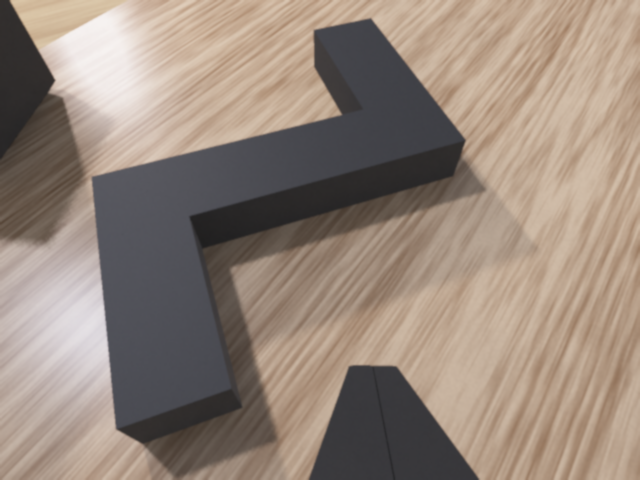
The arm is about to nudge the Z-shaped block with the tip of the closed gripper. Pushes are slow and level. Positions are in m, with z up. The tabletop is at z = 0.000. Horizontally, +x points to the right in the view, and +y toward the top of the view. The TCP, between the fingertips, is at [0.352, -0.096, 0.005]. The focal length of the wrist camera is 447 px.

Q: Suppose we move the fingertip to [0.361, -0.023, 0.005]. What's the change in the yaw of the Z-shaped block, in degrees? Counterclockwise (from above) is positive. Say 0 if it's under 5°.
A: 16

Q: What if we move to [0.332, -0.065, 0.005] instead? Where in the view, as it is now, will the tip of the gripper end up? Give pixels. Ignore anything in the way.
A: [281, 254]

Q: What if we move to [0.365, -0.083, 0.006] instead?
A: [422, 320]

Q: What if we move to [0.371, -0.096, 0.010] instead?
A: [466, 372]
